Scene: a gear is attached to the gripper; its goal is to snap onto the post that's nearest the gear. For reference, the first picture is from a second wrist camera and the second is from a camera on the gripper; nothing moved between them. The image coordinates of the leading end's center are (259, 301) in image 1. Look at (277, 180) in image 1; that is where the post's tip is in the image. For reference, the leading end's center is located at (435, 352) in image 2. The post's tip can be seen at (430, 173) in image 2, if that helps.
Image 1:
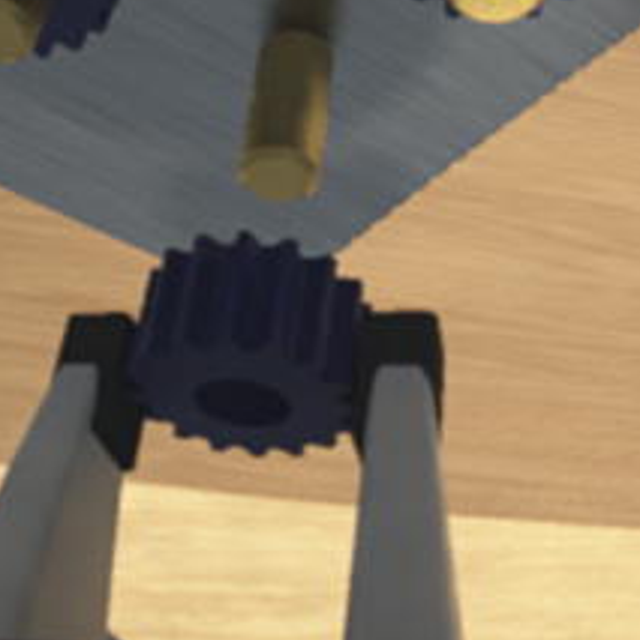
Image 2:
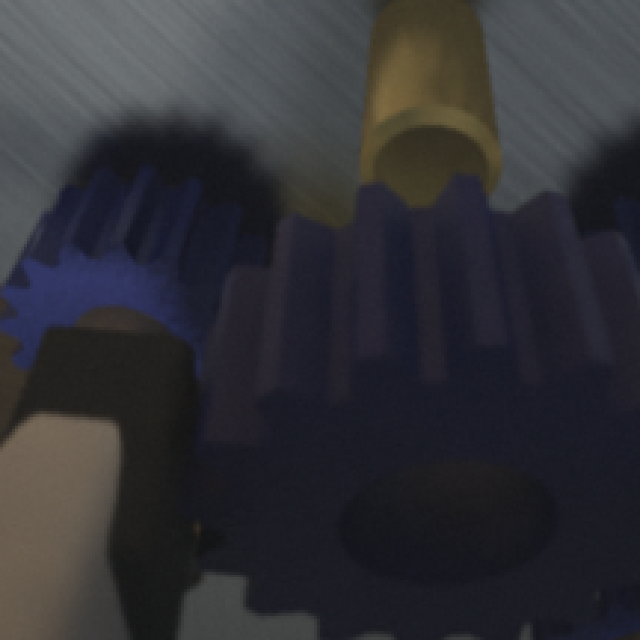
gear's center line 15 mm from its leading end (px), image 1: (243, 399)
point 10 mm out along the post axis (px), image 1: (270, 234)
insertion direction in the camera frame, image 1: [-0.05, -0.83, 0.55]
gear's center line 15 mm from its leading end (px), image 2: (448, 520)
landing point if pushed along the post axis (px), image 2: (431, 182)
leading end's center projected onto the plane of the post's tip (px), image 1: (276, 176)
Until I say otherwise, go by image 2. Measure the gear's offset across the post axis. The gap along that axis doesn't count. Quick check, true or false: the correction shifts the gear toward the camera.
True
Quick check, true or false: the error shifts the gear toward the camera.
False
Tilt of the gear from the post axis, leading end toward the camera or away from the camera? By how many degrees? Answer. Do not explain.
toward, 0.9°
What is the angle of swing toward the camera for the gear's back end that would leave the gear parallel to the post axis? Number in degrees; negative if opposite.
0.9
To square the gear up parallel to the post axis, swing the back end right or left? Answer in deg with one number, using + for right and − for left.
-2.3
